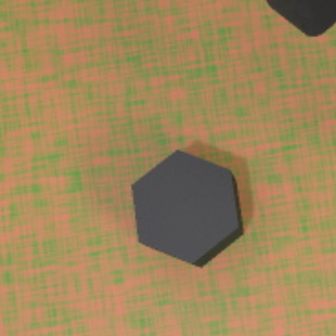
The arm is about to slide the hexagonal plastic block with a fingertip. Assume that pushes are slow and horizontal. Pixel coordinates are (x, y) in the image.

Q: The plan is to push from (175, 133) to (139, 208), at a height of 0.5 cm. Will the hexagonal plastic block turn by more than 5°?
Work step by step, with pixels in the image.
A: In the image, it goes mostly down.
The center of mass is at (189, 210). Projected to the push's height, it's at (192, 213).
The push's line passes left of the center of mass.
Pushing down, left of the center of mass, turns it counterclockwise.
Answer: Yes
